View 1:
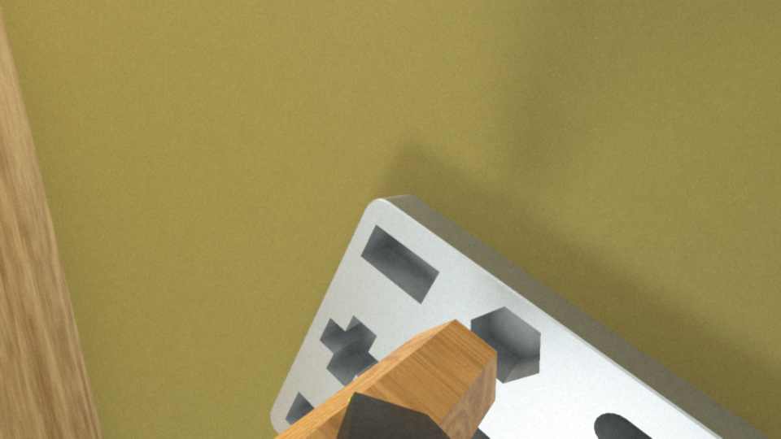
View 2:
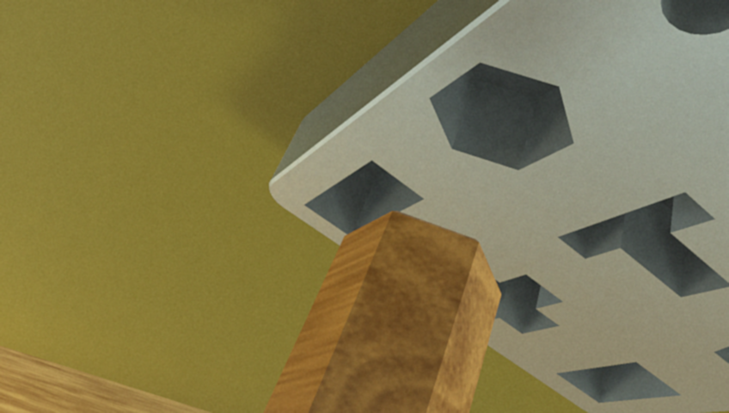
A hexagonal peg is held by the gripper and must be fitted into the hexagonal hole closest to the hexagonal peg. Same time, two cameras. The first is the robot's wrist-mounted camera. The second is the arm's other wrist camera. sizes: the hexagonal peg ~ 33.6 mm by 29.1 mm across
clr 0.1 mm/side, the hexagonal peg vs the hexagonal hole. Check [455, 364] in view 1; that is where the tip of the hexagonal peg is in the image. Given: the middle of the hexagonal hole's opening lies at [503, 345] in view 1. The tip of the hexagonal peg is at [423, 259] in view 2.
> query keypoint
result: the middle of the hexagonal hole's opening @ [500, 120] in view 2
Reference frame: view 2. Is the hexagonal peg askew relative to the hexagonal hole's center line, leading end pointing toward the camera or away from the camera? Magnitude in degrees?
1 deg away
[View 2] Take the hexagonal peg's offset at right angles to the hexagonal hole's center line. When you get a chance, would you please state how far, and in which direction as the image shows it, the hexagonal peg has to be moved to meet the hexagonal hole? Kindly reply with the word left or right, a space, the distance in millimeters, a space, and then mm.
right 6.7 mm
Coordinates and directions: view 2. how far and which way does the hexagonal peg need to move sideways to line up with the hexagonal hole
6.7 mm right
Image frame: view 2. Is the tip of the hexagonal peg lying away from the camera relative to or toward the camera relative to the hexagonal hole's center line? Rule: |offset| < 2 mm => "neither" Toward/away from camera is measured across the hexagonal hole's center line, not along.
away
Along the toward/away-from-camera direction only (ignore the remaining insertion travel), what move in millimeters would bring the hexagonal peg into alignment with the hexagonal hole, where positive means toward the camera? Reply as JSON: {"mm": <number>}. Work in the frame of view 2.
{"mm": 5.2}
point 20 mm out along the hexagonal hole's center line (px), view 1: [487, 365]
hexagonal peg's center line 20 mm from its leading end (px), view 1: [431, 389]
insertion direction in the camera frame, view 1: [0.52, -0.12, 0.85]
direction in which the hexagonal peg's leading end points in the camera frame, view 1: [0.50, -0.10, 0.86]
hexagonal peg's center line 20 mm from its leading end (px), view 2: [391, 346]
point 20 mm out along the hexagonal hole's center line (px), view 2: [480, 187]
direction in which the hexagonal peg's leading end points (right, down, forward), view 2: [0.35, -0.76, 0.55]
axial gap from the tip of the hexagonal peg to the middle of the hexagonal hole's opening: 37.8 mm
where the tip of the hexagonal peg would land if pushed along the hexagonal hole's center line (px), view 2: [467, 127]
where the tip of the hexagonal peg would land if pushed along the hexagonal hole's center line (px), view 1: [491, 328]
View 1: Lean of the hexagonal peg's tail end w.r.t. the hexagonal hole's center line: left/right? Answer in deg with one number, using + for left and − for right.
-1
